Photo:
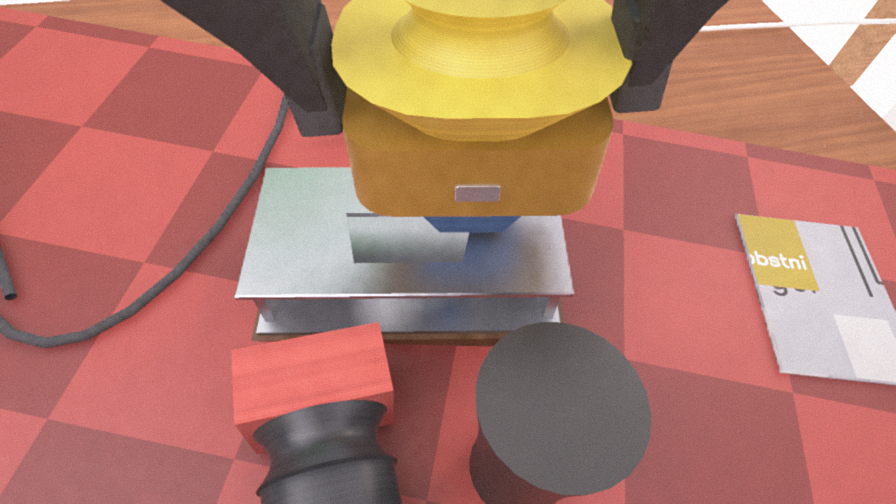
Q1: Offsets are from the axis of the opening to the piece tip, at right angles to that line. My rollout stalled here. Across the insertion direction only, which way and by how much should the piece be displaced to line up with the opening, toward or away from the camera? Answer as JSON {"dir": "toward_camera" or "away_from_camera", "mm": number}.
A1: {"dir": "toward_camera", "mm": 4.5}
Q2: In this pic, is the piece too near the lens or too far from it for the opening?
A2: Too far
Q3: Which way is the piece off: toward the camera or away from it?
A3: Away from the camera, 4.5 mm.
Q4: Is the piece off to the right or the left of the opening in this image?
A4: The right
